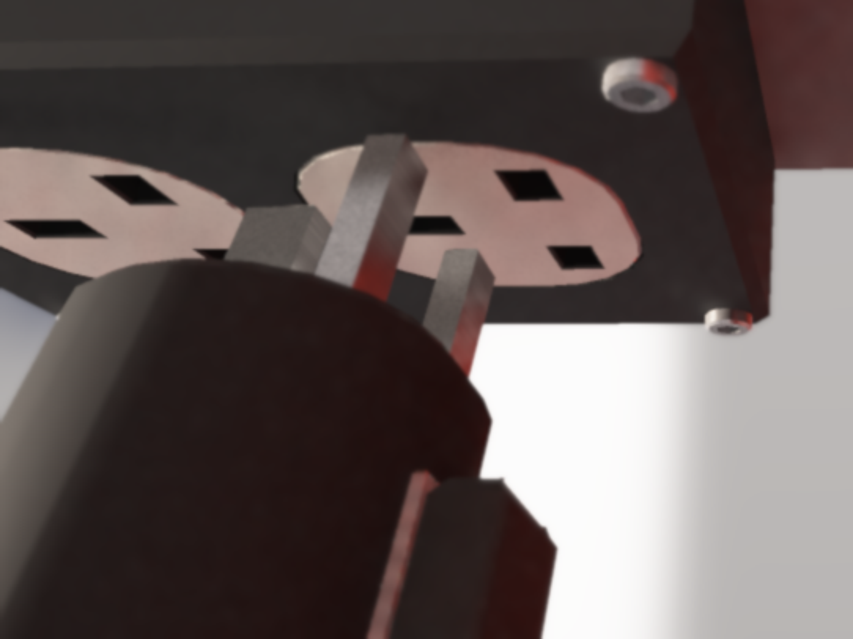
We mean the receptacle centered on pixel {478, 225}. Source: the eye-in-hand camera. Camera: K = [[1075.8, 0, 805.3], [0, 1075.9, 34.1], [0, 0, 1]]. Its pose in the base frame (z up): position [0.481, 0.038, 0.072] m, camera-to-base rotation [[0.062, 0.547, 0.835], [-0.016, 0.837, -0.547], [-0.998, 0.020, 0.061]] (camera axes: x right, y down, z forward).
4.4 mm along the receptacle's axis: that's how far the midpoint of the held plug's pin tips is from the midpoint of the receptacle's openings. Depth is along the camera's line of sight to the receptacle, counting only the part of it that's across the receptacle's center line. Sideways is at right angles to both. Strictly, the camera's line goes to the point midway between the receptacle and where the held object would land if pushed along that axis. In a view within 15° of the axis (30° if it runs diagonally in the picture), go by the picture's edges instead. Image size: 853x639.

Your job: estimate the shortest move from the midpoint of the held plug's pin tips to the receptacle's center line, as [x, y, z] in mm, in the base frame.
[14.2, 0.0, -8.5]
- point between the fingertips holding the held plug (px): (258, 502)
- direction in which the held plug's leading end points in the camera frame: [0.03, -0.74, 0.67]
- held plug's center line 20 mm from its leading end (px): (291, 385)
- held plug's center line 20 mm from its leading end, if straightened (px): (306, 396)
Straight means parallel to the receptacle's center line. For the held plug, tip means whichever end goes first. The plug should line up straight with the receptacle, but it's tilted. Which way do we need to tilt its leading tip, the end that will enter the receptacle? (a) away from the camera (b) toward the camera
b
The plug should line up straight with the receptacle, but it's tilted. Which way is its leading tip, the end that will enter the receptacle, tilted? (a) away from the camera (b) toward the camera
a
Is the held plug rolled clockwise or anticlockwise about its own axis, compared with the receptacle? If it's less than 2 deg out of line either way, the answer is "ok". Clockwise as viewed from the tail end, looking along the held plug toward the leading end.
anticlockwise
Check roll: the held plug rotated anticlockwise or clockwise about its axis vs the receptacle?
anticlockwise
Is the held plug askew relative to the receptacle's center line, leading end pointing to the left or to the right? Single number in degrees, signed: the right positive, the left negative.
+4
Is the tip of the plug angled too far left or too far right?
Too far right
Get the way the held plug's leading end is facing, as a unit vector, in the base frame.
[0.16, -0.99, -0.01]
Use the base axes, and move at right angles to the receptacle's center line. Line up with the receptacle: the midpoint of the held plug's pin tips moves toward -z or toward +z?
-z
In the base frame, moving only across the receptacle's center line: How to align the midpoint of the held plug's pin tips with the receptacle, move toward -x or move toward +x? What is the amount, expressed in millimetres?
14.2 mm +x
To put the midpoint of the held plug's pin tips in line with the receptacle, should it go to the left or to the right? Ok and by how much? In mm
13.7 mm right
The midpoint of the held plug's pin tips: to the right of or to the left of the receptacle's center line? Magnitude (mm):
13.7 mm left
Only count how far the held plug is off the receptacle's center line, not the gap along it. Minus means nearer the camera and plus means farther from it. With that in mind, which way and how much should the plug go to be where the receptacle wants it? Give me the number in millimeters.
+9.3 mm
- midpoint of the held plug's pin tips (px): (355, 211)
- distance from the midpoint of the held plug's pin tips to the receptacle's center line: 16.5 mm
